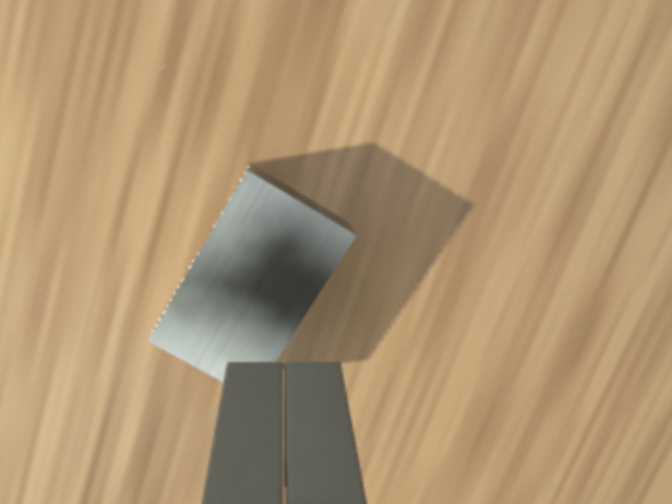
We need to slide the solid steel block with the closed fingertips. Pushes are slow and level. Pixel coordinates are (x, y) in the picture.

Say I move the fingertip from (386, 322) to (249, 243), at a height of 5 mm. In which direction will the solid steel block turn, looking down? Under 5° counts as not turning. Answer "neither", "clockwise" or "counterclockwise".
counterclockwise
